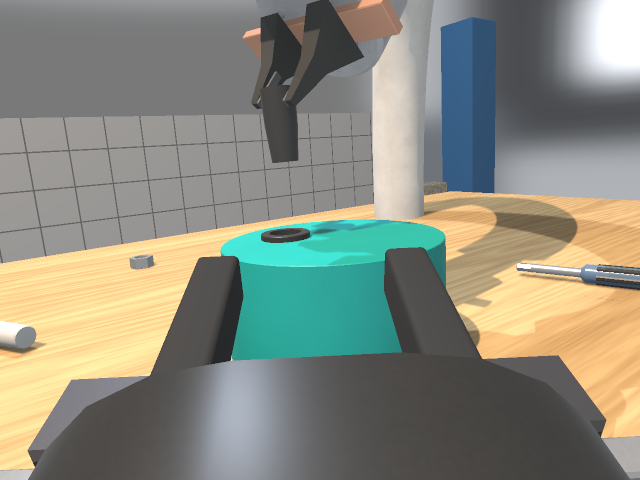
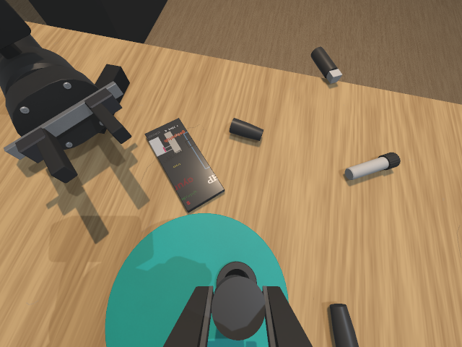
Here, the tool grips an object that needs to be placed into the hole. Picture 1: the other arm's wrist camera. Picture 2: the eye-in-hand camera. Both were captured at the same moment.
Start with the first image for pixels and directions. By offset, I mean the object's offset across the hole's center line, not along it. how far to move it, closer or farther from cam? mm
farther, 3 mm

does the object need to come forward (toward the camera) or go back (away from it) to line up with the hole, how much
back, 3 mm

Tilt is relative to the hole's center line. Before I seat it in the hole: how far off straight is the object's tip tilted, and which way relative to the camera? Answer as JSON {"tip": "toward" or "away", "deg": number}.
{"tip": "toward", "deg": 2}

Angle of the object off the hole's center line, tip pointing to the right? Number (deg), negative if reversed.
2

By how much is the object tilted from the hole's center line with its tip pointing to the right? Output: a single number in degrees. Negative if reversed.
2

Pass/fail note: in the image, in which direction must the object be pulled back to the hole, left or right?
Left

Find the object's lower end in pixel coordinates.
(285, 161)

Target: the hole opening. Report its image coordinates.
(285, 232)

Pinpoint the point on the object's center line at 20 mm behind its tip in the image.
(280, 121)

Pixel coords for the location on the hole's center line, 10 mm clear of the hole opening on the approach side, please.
(283, 213)

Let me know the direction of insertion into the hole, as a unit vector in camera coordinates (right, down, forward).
[0.06, 0.98, 0.20]

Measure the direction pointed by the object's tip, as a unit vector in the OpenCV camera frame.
[0.10, 0.98, 0.16]

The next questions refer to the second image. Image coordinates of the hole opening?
(236, 283)

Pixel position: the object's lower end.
(231, 291)

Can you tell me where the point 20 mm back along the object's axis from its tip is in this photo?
(234, 298)

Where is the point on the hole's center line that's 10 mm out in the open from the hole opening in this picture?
(237, 285)

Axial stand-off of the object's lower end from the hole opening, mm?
36 mm

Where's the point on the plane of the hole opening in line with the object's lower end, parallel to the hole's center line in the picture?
(230, 283)

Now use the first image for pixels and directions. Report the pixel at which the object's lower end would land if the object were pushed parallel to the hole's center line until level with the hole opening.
(290, 232)
